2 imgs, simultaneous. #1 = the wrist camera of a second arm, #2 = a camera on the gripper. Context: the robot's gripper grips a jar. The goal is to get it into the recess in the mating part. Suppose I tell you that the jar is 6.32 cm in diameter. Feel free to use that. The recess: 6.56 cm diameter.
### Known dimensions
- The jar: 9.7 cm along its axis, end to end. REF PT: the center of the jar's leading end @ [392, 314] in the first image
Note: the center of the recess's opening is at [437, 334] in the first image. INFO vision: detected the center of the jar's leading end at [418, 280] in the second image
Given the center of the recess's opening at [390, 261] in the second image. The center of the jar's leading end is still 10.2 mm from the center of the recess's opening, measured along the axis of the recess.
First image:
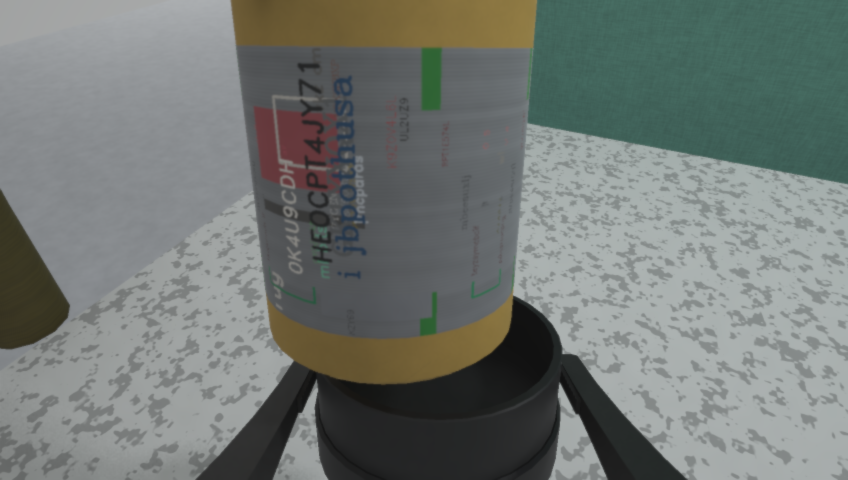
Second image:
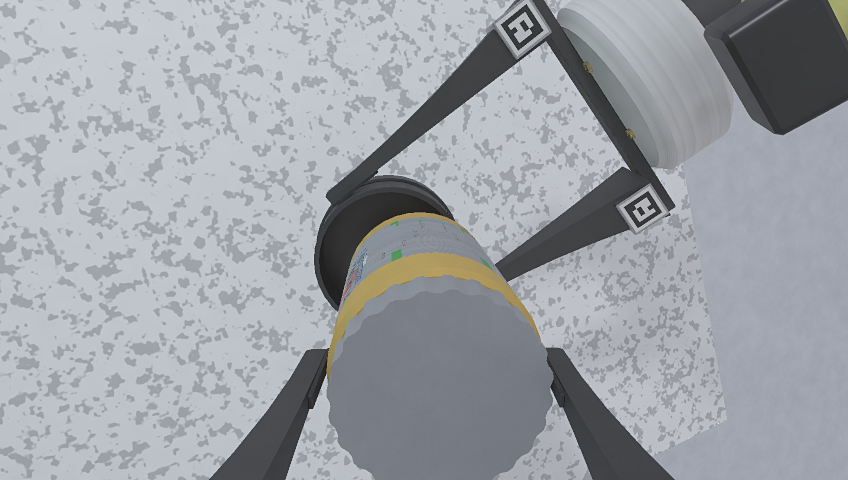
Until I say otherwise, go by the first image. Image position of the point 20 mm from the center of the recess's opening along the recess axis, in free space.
[438, 271]

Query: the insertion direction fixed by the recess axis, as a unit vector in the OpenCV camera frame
[0.00, 0.93, 0.37]

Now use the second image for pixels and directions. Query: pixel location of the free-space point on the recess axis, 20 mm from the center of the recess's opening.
[391, 275]

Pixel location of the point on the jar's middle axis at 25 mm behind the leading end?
[422, 300]

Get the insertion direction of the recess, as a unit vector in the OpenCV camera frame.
[-0.09, -0.23, 0.97]

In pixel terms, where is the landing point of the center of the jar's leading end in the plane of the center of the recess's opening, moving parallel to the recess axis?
[417, 273]

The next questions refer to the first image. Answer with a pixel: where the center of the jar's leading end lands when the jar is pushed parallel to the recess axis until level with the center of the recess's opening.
[393, 346]

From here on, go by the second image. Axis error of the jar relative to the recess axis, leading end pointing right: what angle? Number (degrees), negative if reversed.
1

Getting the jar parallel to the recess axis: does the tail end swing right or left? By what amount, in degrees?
1 deg right

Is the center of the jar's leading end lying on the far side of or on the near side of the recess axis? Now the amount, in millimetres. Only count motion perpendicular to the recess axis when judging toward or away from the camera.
7.8 mm to the far side

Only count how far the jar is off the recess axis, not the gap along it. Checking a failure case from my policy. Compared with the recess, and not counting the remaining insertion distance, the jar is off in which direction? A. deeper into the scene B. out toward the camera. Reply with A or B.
A

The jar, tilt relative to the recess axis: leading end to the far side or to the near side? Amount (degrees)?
0 deg

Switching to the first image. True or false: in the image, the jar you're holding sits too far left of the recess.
True

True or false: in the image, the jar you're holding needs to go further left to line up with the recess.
False

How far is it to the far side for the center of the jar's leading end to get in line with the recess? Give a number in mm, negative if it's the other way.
5.7
